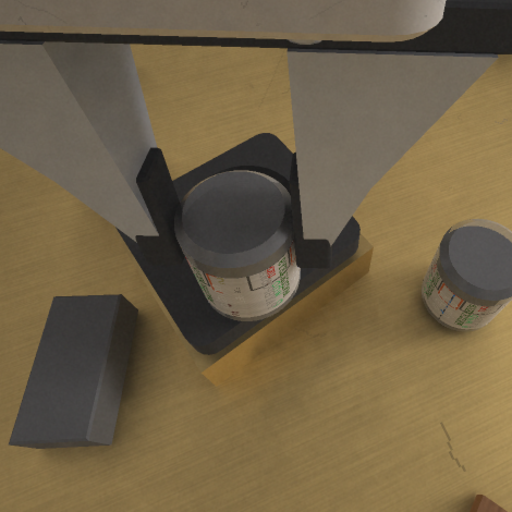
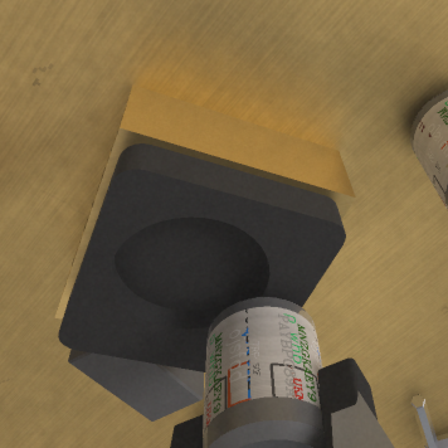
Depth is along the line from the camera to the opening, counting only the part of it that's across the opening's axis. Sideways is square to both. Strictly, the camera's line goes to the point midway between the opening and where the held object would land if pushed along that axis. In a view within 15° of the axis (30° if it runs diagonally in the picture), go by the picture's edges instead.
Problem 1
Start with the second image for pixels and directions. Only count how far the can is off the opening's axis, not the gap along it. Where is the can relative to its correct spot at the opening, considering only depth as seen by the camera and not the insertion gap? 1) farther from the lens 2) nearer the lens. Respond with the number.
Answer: 1
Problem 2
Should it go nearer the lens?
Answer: Yes
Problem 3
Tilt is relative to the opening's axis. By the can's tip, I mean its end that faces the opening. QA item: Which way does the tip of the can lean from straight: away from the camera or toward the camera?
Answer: The tip leans 3° away from the camera.
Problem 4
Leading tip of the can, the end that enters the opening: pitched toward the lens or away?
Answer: Away
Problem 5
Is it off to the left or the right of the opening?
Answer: right
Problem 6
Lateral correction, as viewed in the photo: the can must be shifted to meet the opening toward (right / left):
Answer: Left
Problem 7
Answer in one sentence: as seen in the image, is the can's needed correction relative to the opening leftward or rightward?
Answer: Its needed correction is leftward.
